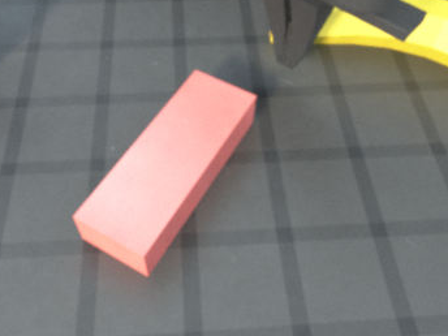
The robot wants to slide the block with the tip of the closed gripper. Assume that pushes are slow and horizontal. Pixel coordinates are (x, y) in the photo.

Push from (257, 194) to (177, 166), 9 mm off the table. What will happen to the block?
It slides along with almost no turn.
